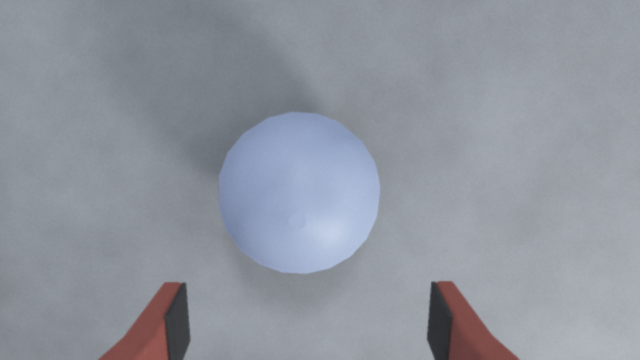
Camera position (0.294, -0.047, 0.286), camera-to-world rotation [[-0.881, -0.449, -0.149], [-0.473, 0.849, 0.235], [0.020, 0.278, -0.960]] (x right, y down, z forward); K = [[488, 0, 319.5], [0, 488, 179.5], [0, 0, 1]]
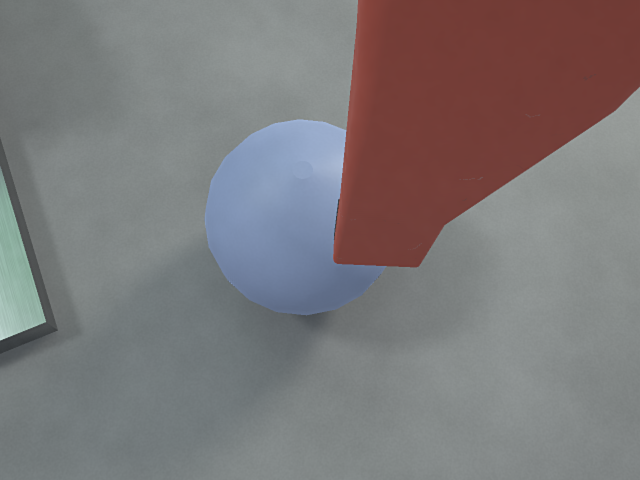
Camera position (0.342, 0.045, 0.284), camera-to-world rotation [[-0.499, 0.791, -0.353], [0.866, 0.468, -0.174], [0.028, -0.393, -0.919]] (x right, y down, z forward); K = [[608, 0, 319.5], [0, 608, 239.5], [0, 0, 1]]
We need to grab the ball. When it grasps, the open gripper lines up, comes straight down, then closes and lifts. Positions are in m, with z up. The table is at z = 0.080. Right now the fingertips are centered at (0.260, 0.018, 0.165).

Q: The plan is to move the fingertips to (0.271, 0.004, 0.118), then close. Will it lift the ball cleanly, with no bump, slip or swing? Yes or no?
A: Yes

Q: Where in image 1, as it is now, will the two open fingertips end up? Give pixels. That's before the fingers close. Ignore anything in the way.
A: (207, 199) and (391, 199)

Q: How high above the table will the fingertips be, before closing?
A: 0.038 m

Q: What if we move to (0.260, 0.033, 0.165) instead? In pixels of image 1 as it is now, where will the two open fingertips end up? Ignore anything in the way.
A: (166, 354) and (400, 353)

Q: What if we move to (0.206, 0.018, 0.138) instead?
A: (350, 333) and (540, 331)

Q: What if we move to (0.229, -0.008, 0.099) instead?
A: (324, 207) and (487, 207)

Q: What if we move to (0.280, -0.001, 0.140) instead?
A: (175, 194) and (389, 195)

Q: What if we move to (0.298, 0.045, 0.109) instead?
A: (103, 250) and (276, 249)

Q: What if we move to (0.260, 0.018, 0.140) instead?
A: (207, 269) and (410, 269)

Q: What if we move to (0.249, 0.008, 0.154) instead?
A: (245, 280) and (467, 279)
